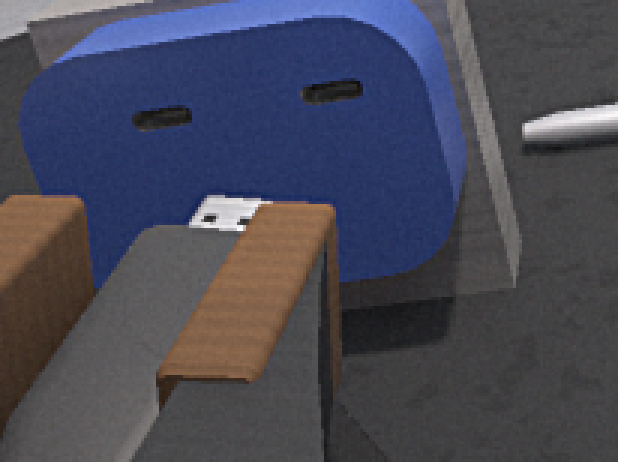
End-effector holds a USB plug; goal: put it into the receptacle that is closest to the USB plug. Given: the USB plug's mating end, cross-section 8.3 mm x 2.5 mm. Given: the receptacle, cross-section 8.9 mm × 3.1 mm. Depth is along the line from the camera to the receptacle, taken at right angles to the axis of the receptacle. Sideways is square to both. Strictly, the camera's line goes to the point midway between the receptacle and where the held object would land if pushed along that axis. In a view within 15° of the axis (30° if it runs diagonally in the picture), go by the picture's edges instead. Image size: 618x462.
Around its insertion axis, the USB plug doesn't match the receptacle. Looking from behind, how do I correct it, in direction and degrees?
Counter-clockwise by 11.9°

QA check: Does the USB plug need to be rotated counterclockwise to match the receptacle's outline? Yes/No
Yes

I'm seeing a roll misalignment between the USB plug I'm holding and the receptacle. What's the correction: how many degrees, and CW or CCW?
11.9° CCW

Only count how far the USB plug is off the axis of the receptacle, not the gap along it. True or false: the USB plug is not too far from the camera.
True

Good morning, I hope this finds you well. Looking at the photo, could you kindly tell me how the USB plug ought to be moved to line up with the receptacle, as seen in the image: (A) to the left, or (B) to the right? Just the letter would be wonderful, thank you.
B

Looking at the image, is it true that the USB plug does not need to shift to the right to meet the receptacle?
No

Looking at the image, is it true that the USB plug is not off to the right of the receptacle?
Yes

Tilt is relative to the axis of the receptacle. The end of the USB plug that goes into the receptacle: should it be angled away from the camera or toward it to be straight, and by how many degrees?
Away from the camera, 8.1°

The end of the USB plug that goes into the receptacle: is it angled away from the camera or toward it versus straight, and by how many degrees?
Toward the camera, 8.1°

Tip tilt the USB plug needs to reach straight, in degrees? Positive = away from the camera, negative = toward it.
+8.1°
